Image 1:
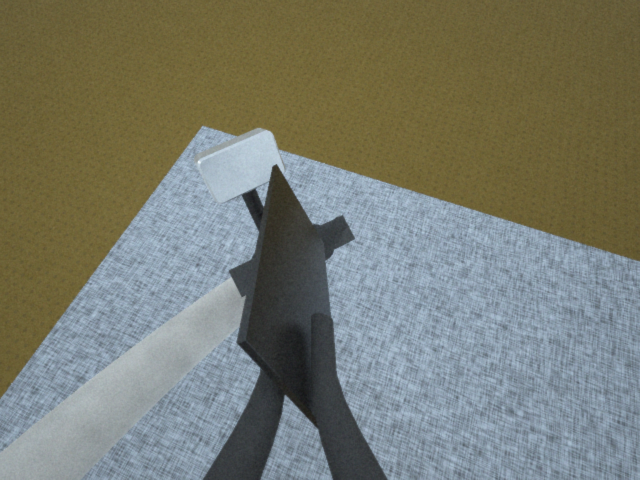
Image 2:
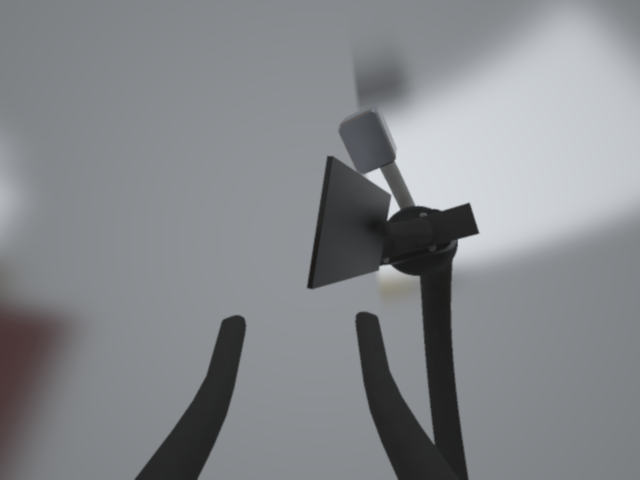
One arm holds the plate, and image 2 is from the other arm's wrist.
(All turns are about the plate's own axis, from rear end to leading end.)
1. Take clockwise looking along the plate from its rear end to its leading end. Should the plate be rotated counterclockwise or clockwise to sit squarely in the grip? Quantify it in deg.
25° clockwise
